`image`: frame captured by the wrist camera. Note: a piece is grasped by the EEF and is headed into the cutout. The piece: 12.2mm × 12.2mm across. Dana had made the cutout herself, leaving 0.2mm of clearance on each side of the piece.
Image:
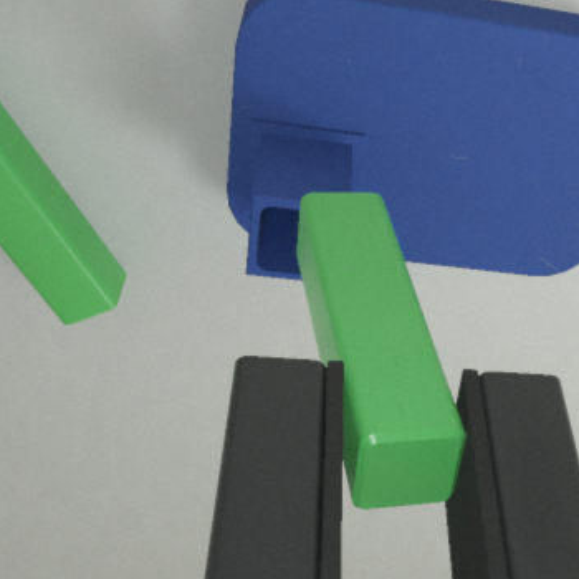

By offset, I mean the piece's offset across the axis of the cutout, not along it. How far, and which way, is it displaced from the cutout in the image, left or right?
6.2 mm right
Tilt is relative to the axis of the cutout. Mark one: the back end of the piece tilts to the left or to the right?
right
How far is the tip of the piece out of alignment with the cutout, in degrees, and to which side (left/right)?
10 degrees, left
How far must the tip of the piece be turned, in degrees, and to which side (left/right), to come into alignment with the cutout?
10 degrees, right
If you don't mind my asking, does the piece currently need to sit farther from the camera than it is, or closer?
farther
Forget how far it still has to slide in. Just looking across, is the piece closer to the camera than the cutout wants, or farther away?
closer
